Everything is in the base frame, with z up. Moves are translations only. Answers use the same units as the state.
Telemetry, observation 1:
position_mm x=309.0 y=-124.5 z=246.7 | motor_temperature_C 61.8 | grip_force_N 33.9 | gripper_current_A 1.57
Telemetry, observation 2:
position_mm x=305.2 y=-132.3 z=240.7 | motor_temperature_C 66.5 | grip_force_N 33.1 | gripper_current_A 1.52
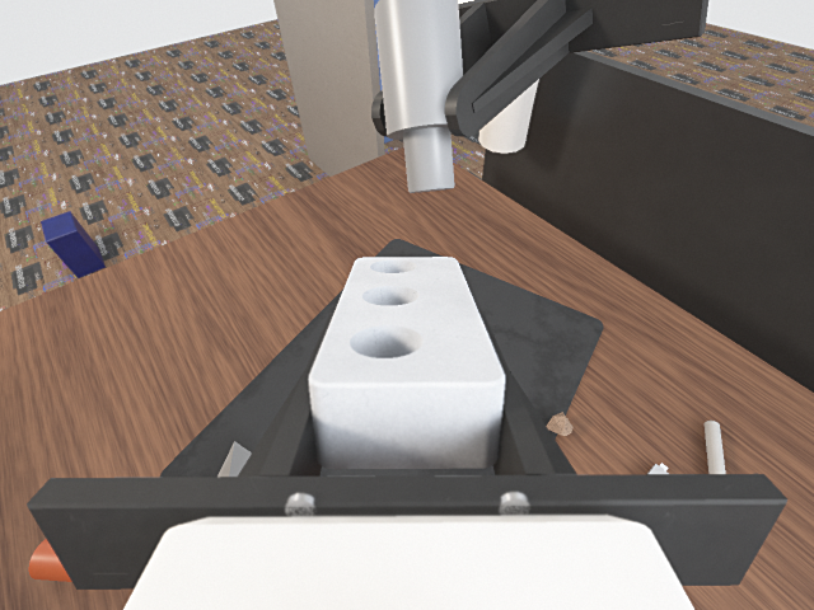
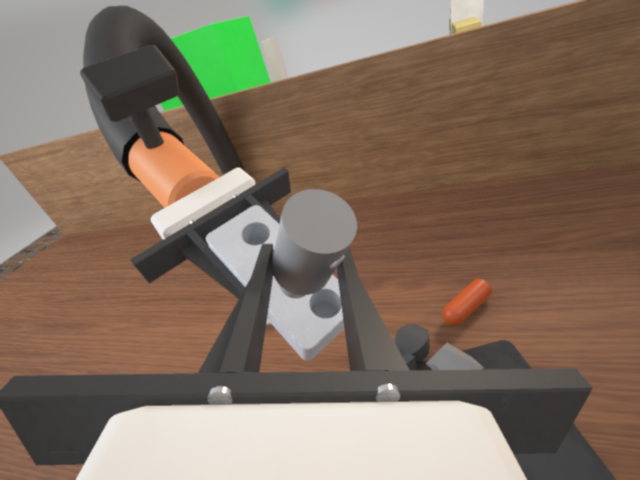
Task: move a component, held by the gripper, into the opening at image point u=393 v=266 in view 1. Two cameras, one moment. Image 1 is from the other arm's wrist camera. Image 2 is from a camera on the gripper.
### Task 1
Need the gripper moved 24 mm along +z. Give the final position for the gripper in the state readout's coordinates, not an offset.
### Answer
x=305.2 y=-132.3 z=264.7
